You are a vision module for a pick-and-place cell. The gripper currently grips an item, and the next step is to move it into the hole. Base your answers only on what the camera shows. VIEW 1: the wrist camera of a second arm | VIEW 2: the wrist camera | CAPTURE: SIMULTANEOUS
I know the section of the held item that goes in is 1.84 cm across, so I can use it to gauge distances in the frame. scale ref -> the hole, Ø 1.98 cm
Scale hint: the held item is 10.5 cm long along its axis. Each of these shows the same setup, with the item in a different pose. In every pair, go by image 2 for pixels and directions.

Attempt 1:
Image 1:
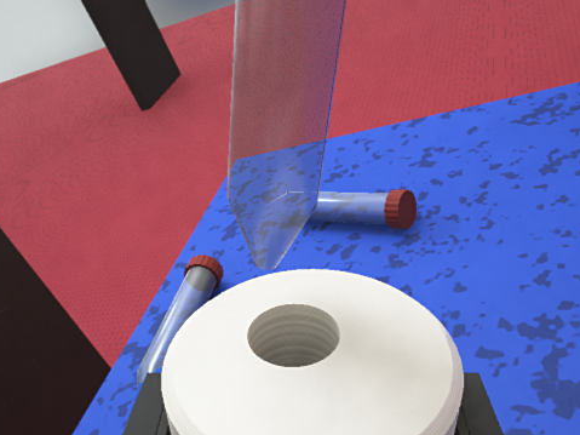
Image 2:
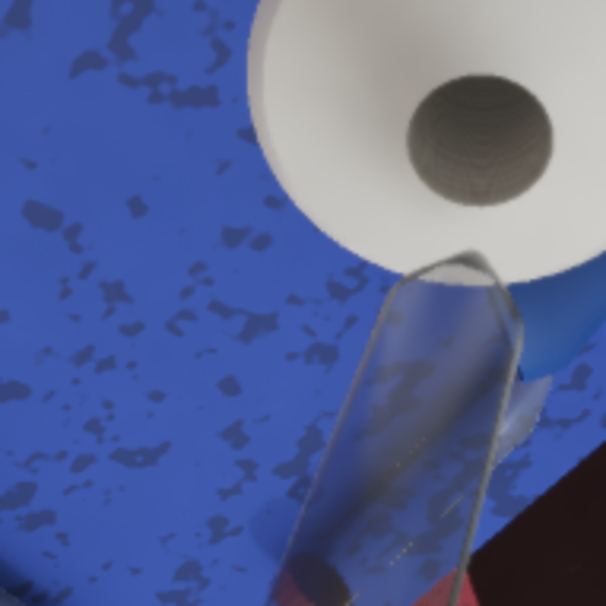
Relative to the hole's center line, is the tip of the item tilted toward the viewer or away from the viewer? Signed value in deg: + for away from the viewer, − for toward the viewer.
1
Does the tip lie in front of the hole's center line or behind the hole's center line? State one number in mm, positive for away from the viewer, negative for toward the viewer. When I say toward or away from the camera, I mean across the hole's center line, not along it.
13
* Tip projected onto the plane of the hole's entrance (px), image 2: (474, 229)
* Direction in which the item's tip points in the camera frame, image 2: [0.24, -0.55, 0.80]

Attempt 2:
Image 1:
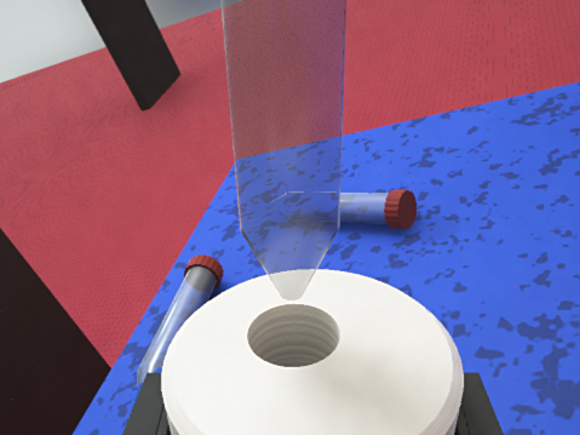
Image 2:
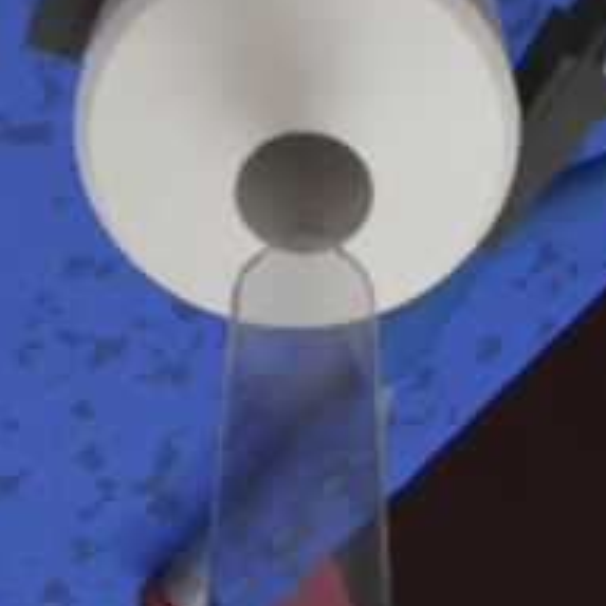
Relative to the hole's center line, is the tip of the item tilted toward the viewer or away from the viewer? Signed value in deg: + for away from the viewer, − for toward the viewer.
0
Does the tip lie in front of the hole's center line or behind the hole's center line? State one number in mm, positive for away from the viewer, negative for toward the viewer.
0
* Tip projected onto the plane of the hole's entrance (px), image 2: (304, 195)
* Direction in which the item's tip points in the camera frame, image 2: [0.01, -0.60, 0.80]

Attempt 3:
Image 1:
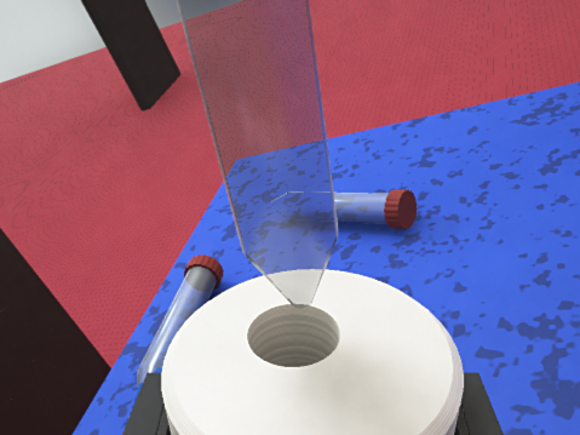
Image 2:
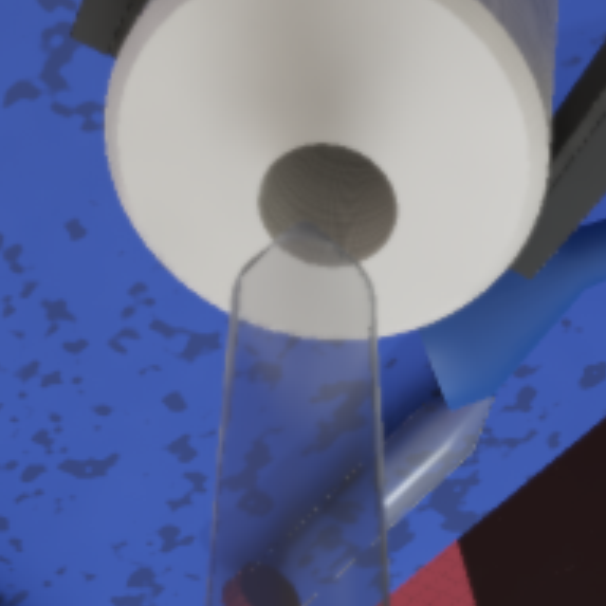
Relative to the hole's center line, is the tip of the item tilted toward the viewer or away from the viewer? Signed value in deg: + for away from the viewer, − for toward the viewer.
2
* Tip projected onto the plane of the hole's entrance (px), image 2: (313, 203)
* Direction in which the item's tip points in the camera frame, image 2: [0.01, -0.60, 0.80]

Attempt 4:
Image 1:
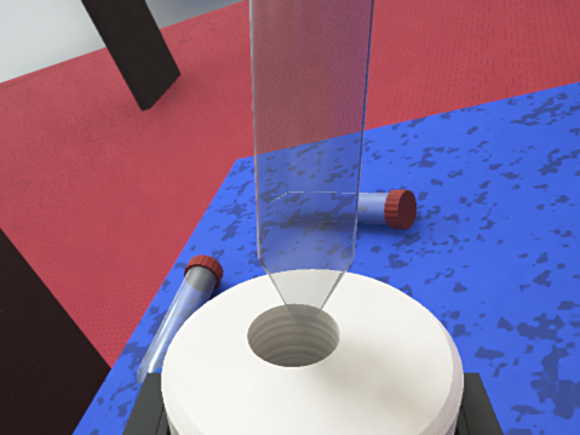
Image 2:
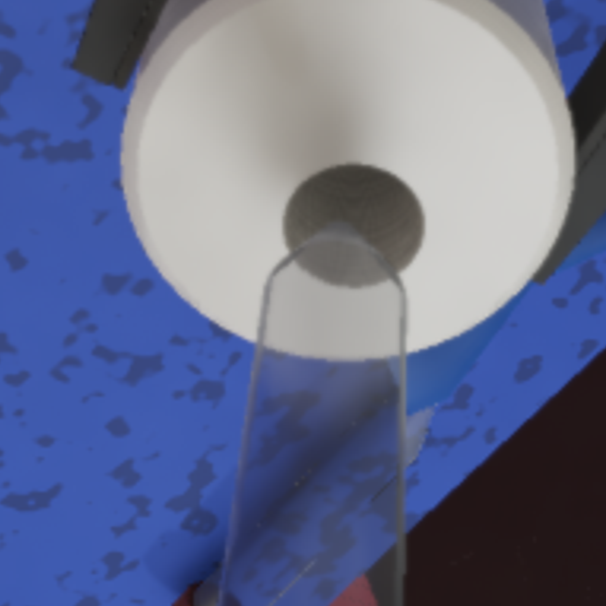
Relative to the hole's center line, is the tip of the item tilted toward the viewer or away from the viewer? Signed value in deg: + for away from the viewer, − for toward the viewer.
0
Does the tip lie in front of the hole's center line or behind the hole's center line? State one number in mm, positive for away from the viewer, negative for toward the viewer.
-1
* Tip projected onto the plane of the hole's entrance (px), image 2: (340, 218)
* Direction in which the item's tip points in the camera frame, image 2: [0.06, -0.60, 0.80]

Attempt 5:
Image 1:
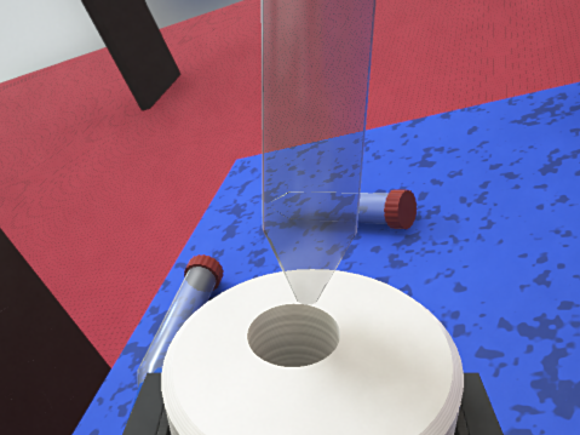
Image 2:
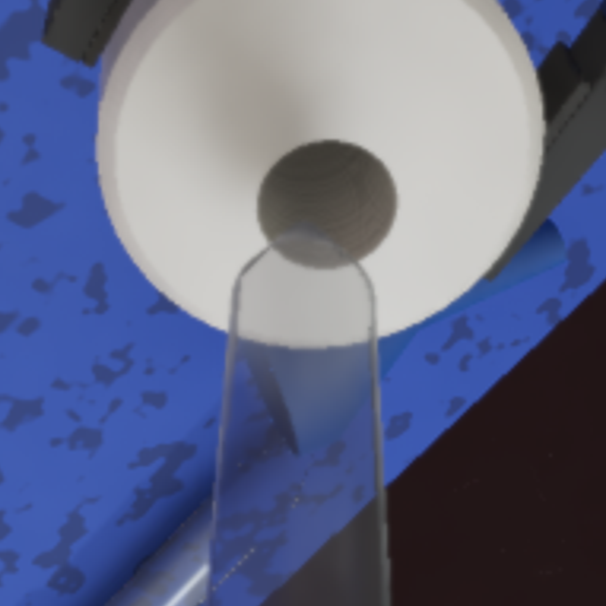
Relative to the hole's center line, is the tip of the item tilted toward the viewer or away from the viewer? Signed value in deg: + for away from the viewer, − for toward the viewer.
-3
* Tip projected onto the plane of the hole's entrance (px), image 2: (299, 211)
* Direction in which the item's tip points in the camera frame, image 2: [0.01, -0.60, 0.80]
